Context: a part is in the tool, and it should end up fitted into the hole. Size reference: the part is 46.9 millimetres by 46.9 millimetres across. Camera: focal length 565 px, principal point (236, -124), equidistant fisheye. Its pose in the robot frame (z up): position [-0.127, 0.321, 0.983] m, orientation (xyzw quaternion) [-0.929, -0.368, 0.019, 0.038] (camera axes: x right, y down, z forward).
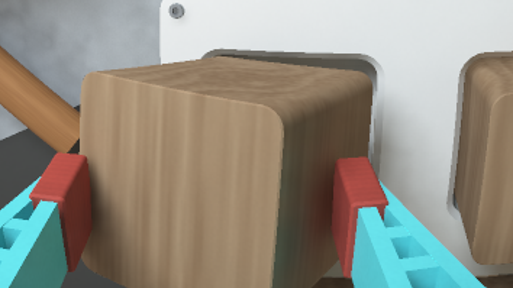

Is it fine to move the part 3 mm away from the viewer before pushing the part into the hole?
Not yet. Tilt the part's rear end 19° to the right, pivoting on its leading end. Then make that move, and guide it straight in.

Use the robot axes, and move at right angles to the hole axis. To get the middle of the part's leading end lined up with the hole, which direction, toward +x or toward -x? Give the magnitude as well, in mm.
2 mm +x

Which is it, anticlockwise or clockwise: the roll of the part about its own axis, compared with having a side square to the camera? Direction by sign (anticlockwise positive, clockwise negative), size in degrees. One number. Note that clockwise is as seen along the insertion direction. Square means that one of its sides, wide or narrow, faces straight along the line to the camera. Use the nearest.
-35

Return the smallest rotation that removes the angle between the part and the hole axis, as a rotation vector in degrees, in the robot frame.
[-8, 18, 1]

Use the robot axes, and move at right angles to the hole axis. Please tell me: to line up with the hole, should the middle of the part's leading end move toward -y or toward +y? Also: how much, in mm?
2 mm -y

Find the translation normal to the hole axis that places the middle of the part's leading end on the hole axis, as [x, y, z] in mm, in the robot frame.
[1.6, -2.4, -0.1]

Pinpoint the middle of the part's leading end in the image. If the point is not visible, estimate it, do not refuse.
(281, 150)

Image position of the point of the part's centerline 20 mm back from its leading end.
(241, 169)

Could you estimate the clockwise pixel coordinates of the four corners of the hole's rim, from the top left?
(203, 54), (378, 60), (368, 218), (204, 205)

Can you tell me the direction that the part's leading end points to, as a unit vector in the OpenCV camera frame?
[0.52, 0.19, 0.84]

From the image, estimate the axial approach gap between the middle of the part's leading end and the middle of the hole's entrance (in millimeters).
14

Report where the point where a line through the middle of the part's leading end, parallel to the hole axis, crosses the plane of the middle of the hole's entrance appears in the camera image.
(289, 131)

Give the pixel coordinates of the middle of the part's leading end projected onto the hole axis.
(279, 160)
